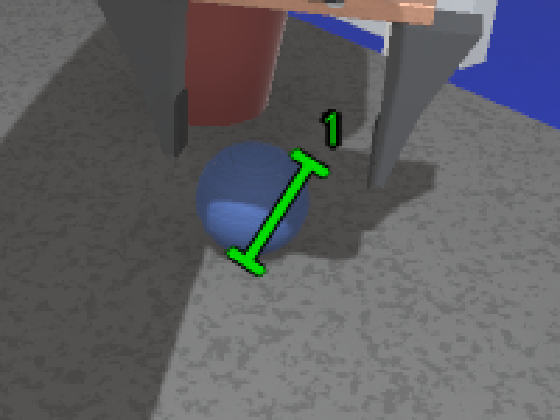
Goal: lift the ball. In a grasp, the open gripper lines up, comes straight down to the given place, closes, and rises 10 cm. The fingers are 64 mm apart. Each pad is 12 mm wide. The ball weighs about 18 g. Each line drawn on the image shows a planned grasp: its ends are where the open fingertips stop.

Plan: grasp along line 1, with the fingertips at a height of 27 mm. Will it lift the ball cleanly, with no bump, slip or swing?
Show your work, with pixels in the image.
Open fingertips: (246, 261) and (310, 163)
Way in: clear.
The fingers overlap it by 10 mm from their tips.
They meet a corner or a slope.
That's too steep for friction to hold.
Answer: No
